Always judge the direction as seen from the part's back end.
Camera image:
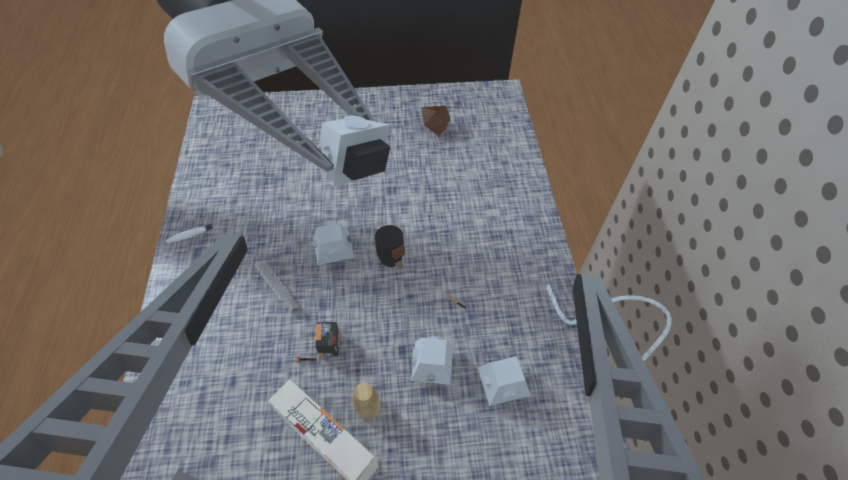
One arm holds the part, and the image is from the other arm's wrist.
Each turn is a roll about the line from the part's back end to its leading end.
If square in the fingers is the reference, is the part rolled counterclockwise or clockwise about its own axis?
counterclockwise

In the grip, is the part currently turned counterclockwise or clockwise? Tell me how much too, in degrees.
counterclockwise, 12.7 degrees
